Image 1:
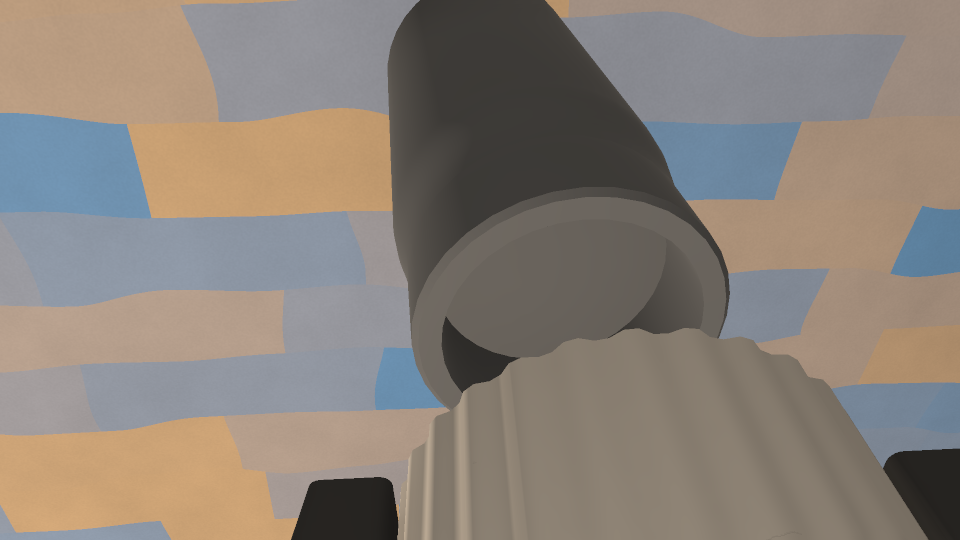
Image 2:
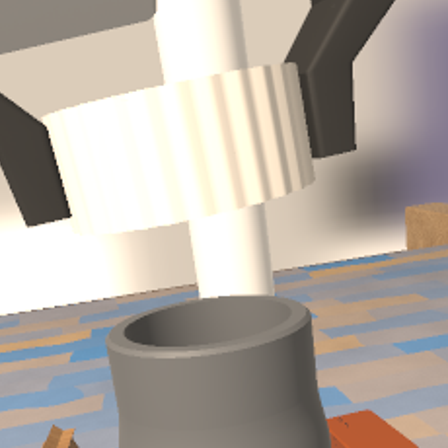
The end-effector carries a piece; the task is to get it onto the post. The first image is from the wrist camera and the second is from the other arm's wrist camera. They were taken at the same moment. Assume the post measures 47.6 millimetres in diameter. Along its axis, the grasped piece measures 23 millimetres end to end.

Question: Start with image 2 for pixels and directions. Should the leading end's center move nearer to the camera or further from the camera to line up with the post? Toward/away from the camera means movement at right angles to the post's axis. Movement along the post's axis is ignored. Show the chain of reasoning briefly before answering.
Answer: Image 2: leading end at (194, 203), post at (207, 320)
Image 1: leading end at (624, 500), post at (574, 333)
Let g be the gap along the axis, d the offset away from image 2's camera, and s the offset to the right in image 2
s ≈ 0.5 mm
In image 2 it looks 25.1 mm out along the axis: 0.97 g + 0.25 d = 25.1
In image 1 it looks 20.3 mm out along the axis: 0.68 g - 0.63 d + 0.37 s = 20.3
Solving: g = 26.7 mm, d = -3.1 mm
So: further
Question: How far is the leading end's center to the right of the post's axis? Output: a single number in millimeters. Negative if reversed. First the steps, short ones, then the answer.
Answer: Leading end at (194, 203), post at (207, 320)
Gap along the axis ≈ 26.7 mm
Pushed straight on, it lands at (210, 323)
Its miss has a component of 2.4 px to the right
Scale that way ≈ 4.37 px/mm
Offset = 2.4 / 4.37 = 0.5 mm
So: +0.5
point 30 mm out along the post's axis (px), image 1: (636, 507)
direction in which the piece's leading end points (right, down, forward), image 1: [-0.04, -0.57, 0.82]
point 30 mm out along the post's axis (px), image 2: (189, 187)
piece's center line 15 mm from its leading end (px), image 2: (178, 132)
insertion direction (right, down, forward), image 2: [0.12, 0.94, 0.31]
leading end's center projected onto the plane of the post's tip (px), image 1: (572, 349)
